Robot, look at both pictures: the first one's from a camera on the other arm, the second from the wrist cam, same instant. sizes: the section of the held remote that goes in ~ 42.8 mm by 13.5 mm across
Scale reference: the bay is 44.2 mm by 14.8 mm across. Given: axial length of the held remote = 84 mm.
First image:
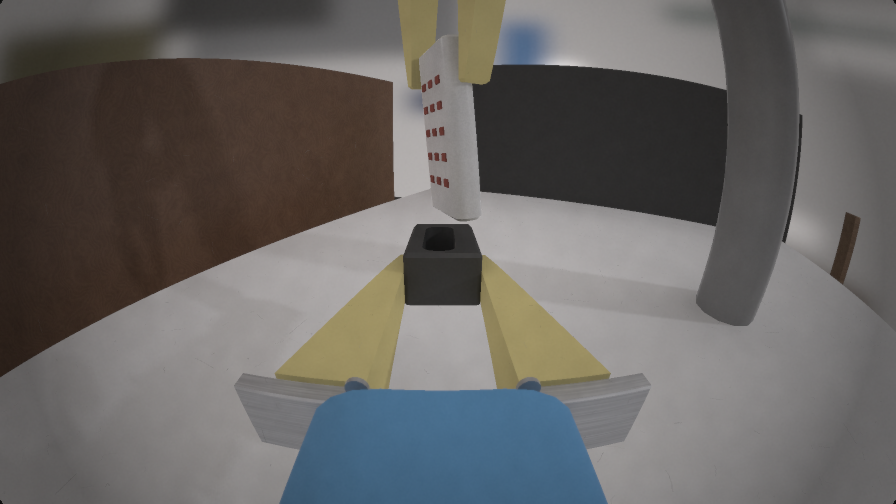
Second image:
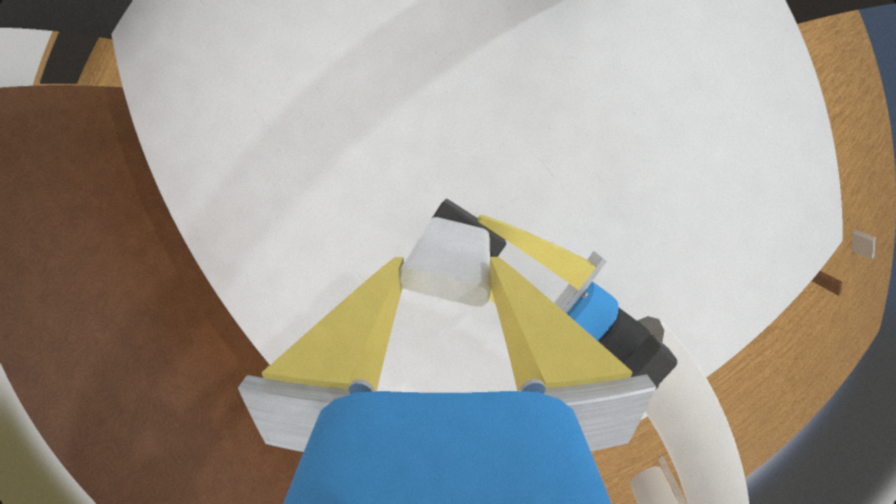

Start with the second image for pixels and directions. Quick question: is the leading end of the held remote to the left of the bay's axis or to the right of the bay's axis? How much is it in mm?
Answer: Left, 3.6 mm

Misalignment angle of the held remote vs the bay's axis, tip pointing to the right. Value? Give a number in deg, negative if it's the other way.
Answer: +1

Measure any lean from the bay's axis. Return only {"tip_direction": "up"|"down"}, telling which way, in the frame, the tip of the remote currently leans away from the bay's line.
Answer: {"tip_direction": "up"}

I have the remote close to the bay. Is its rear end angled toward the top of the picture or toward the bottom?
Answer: Bottom

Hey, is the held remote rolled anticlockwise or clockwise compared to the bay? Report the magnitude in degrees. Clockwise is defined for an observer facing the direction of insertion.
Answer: Anticlockwise, 19 deg

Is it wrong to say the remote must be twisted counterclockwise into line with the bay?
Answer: Yes

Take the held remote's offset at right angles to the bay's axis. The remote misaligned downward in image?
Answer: No

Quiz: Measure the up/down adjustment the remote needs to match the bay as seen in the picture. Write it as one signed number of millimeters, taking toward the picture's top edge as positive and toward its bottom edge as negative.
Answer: -11.7 mm

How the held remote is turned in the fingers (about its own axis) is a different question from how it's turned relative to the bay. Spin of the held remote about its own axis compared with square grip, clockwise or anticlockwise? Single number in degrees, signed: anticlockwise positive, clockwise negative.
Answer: -13
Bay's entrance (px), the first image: (439, 237)
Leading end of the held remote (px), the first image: (455, 212)
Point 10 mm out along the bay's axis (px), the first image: (439, 217)
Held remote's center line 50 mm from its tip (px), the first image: (446, 113)
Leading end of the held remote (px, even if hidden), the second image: (458, 231)
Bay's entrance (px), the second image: (464, 244)
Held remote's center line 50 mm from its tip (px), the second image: (451, 259)
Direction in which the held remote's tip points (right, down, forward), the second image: [0.11, -0.36, 0.93]
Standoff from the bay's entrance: 10.6 mm
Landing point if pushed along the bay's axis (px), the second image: (459, 228)
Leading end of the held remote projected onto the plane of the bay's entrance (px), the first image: (454, 232)

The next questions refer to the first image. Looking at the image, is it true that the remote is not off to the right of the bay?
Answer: No

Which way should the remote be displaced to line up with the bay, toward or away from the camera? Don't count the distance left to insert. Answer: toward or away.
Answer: toward

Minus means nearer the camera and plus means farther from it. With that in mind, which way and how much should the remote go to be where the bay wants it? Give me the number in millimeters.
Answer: -9.4 mm

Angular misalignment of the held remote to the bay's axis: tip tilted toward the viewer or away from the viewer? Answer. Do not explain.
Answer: Away

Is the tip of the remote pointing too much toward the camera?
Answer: No
